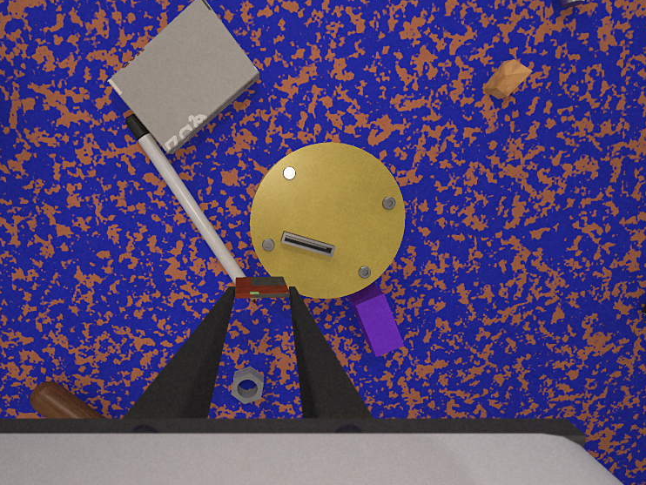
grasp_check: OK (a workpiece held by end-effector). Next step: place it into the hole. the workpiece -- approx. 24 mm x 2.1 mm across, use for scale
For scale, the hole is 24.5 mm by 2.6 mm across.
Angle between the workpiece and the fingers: 4°
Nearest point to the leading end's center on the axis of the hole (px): (309, 245)
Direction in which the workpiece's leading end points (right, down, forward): [-0.07, -0.23, 0.97]
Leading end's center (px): (259, 278)
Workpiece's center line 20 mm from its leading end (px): (261, 288)
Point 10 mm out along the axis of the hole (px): (310, 248)
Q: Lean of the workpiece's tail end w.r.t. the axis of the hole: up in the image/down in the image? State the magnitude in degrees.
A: 1° up
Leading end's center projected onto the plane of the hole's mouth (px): (259, 277)
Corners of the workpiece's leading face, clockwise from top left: (235, 277), (282, 276), (282, 280), (235, 281)
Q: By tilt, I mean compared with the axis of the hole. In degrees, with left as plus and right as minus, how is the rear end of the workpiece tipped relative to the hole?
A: -2°
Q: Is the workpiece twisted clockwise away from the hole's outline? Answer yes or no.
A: No
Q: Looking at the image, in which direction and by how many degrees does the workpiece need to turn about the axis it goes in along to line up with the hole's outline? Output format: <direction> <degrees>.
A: clockwise 16
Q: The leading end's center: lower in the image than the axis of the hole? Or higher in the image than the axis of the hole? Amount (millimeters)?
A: 17 mm lower
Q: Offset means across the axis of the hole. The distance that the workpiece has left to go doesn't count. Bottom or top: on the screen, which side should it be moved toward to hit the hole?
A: top
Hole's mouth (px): (308, 244)
